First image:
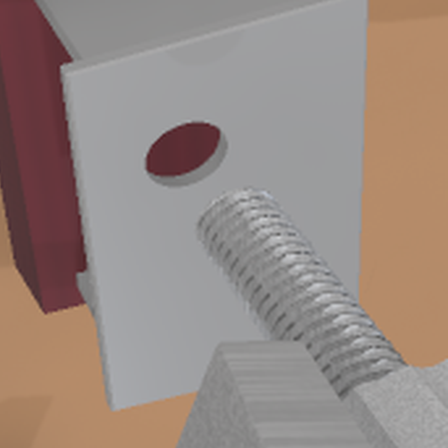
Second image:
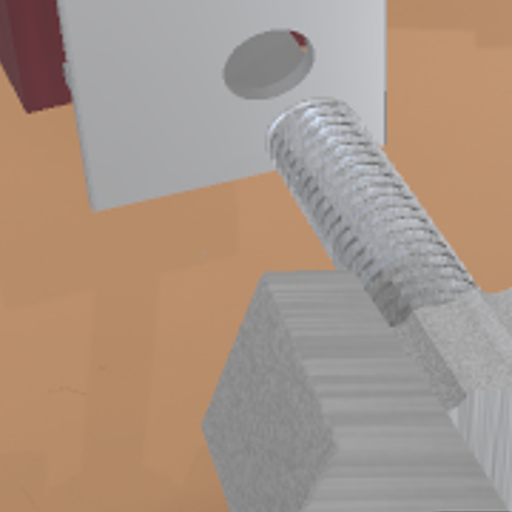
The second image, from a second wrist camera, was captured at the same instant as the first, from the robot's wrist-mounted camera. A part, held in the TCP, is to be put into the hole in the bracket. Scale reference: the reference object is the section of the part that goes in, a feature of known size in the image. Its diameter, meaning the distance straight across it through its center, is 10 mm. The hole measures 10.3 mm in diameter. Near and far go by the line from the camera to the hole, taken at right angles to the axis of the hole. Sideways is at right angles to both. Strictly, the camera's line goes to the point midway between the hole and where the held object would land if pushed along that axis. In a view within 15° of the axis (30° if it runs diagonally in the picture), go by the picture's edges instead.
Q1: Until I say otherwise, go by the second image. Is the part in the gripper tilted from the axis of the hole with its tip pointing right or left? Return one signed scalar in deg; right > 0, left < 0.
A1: 1
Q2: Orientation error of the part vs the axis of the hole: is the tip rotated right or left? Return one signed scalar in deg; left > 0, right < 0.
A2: -1
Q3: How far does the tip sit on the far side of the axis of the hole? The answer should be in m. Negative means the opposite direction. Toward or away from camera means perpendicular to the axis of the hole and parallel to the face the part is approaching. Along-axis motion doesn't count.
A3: -0.001
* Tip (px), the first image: [234, 218]
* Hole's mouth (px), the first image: [186, 155]
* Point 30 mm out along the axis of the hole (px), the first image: [302, 320]
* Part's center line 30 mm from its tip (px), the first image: [376, 408]
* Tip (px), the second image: [309, 130]
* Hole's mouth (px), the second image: [268, 65]
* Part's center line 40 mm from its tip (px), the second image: [502, 428]
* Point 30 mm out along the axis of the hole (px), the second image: [392, 245]
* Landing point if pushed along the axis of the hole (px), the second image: [263, 63]
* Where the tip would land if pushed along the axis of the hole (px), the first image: [190, 156]
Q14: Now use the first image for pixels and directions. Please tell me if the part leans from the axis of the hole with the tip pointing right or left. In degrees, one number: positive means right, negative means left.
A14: -1
